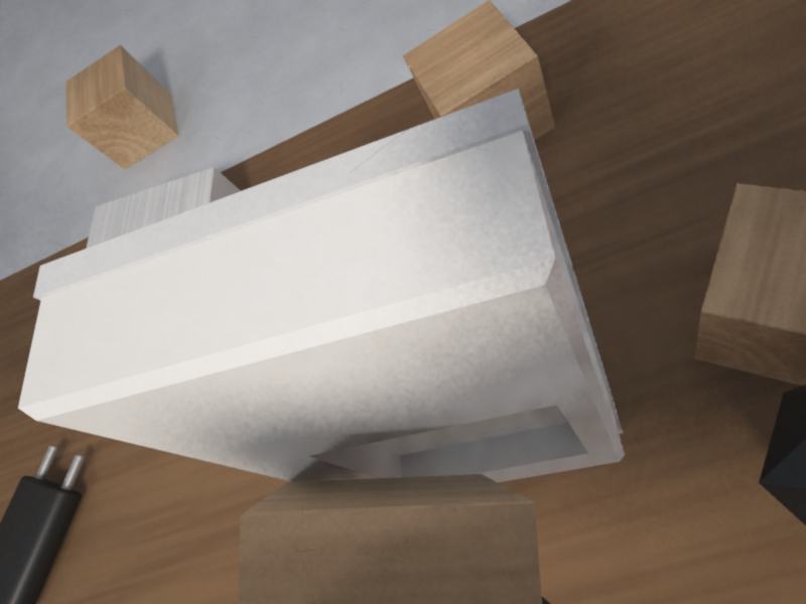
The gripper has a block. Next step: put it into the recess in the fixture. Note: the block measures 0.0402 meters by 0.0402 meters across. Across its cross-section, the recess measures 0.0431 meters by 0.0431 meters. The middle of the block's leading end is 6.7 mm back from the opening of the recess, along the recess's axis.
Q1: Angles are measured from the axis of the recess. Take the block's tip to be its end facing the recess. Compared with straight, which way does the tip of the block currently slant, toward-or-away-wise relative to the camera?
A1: Toward the camera
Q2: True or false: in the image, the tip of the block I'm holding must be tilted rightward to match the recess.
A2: False
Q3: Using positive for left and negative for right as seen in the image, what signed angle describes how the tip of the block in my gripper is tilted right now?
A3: -4°
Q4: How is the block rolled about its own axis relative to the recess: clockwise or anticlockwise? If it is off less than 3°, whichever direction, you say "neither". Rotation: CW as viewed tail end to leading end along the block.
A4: Clockwise
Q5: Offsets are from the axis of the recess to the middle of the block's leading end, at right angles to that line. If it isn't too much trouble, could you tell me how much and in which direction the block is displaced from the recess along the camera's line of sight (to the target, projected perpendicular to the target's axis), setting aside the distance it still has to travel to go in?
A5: 11 mm toward the camera
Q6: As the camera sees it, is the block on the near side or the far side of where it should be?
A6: the near side
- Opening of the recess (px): (463, 454)
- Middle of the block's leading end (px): (387, 489)
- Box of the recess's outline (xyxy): [308, 404, 588, 486]
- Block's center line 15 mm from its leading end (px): (389, 584)
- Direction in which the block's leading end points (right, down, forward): [-0.03, -0.98, 0.20]
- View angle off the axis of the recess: 78°
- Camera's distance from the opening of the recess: 11.6 cm
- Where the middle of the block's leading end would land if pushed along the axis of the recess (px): (383, 450)
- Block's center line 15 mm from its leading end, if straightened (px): (395, 587)
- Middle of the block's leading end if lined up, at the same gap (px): (468, 490)
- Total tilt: 16°
